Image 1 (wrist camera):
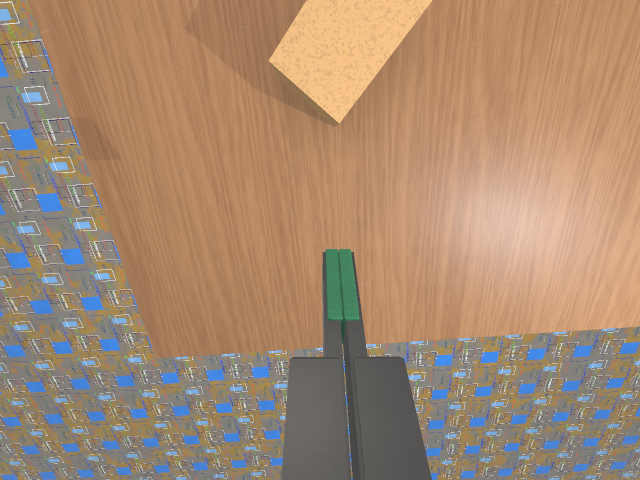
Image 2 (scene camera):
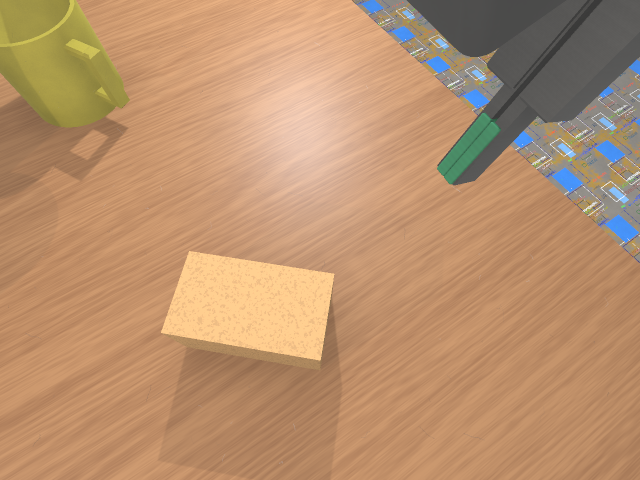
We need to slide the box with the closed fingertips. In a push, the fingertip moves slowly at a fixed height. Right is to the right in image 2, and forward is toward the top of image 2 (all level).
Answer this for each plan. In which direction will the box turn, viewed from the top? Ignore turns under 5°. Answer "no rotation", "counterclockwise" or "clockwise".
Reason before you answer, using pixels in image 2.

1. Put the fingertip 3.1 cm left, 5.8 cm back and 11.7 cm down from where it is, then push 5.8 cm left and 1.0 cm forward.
Center of mass: [256, 312]
Path: [371, 337] to [290, 323]
The line of the push goes through the center of mass.
That leaves almost no lever to turn it.
Answer: no rotation
